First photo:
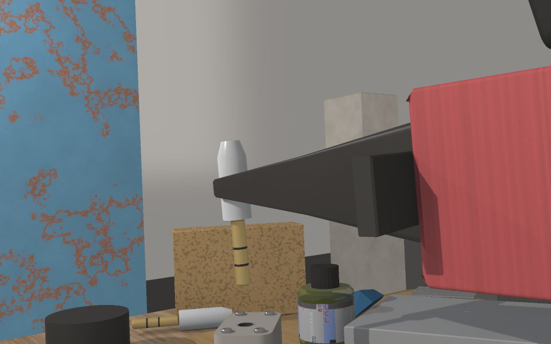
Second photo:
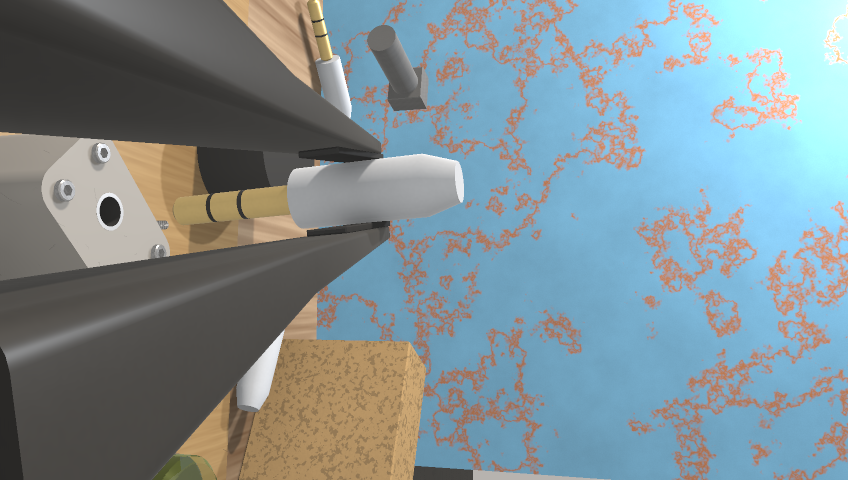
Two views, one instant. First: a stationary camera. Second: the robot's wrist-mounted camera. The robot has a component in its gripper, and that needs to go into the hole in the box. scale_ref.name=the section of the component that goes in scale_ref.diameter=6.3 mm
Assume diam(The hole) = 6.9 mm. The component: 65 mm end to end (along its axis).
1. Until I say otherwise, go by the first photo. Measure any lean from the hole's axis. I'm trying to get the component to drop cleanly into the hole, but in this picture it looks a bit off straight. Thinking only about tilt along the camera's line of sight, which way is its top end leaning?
Toward the camera

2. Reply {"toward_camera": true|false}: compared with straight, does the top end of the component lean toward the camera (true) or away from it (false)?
{"toward_camera": true}

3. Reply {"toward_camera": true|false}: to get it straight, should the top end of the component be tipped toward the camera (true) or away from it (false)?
{"toward_camera": false}

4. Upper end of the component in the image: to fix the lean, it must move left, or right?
right

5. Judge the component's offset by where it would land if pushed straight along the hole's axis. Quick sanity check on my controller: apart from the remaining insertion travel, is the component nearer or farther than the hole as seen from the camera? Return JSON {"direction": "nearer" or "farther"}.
{"direction": "farther"}
